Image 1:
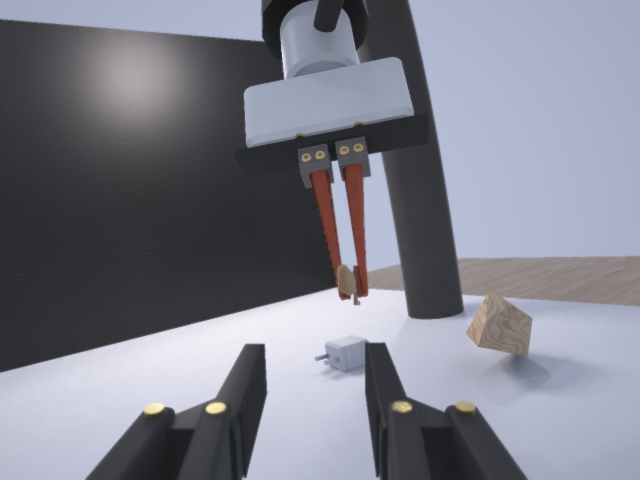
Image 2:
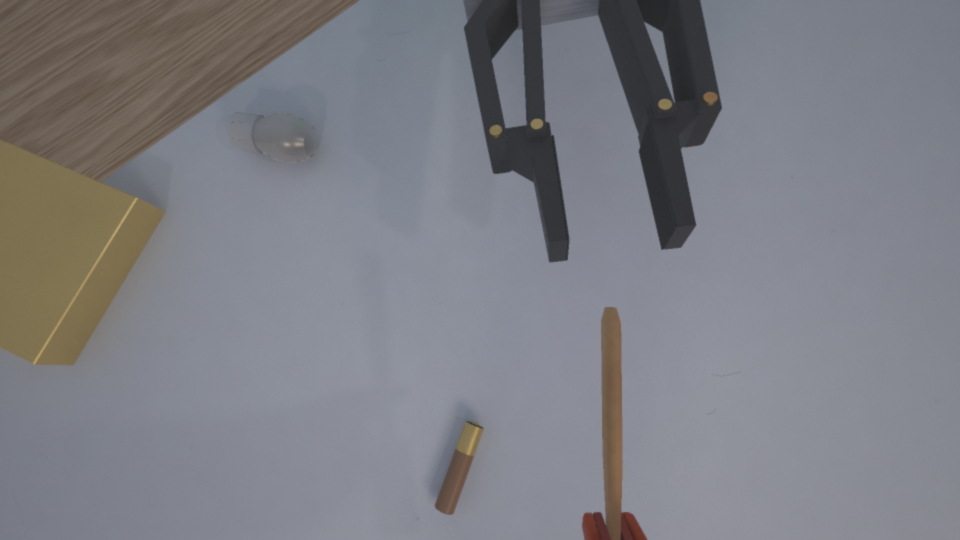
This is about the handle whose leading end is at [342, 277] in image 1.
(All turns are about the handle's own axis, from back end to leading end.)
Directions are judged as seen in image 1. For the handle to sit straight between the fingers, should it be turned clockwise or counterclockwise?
Counterclockwise
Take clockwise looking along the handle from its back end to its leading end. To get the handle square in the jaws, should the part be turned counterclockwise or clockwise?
Clockwise
